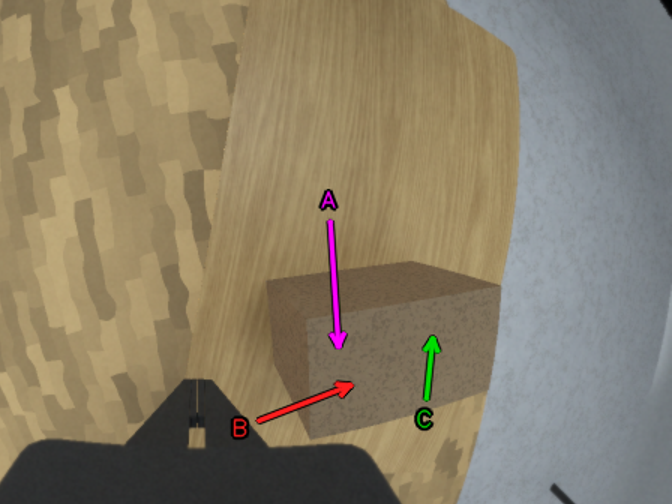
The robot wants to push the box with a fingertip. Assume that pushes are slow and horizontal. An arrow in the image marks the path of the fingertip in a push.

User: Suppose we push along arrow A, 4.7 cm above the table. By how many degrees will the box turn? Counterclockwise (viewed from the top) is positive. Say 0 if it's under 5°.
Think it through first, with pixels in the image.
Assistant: The push goes from [330, 221] to [338, 346].
In the image, it goes mostly down.
The center of mass is at [376, 331].
The push's line passes left of the center of mass.
Pushing down, left of the center of mass, turns it counterclockwise.
Answer: 21
